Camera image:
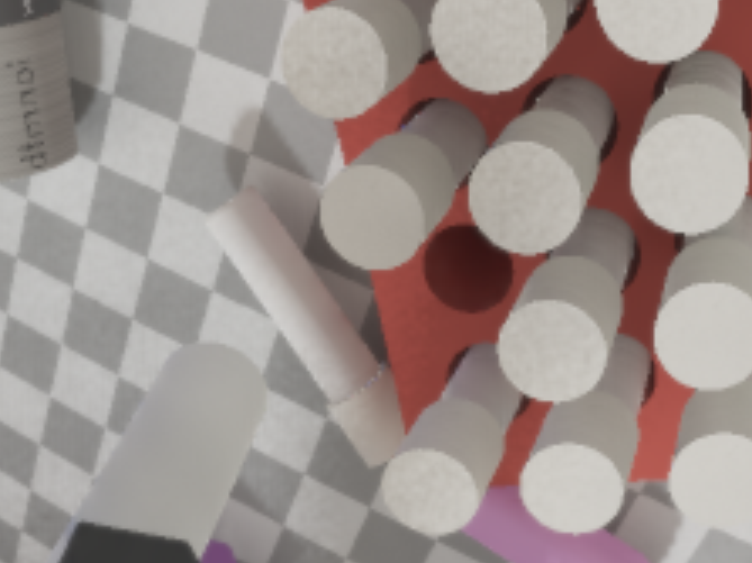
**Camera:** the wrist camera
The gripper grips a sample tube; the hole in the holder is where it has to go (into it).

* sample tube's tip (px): (216, 383)
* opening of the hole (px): (467, 269)
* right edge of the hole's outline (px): (512, 279)
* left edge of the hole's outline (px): (423, 258)
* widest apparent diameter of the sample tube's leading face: 100 px
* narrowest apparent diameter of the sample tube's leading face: 77 px
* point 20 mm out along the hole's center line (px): (431, 321)
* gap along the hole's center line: 68.0 mm
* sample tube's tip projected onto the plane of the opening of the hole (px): (411, 185)
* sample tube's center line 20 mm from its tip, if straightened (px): (117, 478)
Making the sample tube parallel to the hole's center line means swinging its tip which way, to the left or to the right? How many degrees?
right, 11 deg
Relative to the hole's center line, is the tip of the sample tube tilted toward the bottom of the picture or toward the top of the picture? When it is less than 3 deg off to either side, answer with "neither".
up
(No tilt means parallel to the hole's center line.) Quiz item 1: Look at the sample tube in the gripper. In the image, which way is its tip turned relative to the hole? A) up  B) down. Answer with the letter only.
A
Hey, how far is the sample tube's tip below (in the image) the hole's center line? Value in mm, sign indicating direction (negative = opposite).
-12.0
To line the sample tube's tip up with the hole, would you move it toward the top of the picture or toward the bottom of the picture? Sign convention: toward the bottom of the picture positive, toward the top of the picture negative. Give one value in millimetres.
12.0
